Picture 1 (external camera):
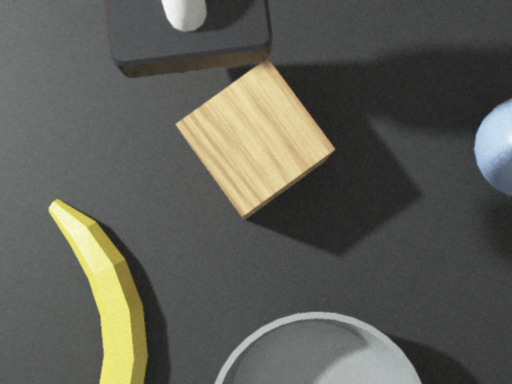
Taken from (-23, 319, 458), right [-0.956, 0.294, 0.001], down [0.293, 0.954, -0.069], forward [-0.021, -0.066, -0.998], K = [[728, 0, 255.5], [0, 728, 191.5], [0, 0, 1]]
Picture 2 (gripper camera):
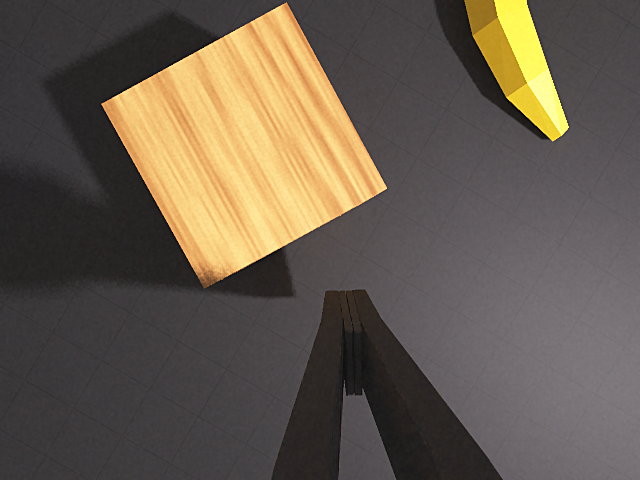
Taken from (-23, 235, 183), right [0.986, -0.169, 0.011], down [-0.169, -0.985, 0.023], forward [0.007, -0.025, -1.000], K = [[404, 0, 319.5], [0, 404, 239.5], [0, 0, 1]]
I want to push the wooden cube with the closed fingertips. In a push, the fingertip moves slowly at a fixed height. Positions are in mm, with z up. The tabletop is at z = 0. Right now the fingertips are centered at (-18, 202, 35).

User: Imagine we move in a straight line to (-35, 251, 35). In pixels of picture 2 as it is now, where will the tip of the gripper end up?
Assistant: (275, 193)

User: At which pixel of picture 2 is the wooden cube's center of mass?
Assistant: (259, 163)

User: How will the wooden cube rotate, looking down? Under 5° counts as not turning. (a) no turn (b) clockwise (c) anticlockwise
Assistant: a
